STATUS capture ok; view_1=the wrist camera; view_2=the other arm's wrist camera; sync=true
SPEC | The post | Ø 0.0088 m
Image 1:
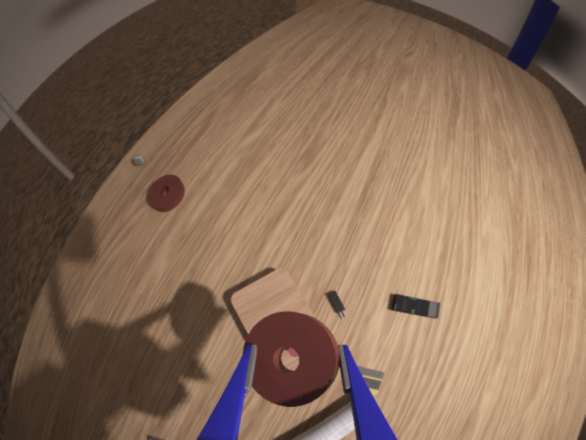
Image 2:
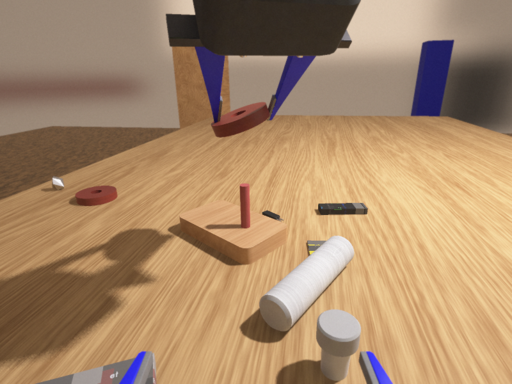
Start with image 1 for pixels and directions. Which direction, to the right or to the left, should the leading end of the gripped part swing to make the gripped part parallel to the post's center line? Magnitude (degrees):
left, 20°

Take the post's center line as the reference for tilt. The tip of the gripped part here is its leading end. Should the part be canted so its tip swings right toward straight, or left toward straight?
Left

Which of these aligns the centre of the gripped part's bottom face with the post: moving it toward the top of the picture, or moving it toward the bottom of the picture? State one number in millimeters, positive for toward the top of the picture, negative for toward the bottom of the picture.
0

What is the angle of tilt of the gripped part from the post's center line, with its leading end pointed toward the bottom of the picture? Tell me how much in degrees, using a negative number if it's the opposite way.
0
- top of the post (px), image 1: [294, 351]
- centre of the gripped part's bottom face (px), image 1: [293, 358]
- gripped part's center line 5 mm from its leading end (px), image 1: [289, 359]
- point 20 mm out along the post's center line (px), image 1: [294, 353]
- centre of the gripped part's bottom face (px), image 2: [242, 125]
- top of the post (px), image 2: [244, 184]
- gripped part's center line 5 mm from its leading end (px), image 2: [240, 119]
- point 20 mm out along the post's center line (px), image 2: [243, 163]
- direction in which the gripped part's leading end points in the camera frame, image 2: [0.34, 0.85, 0.41]
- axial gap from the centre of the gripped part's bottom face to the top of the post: 53 mm
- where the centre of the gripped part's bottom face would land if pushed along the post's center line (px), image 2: [244, 185]
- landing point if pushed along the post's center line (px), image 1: [294, 351]
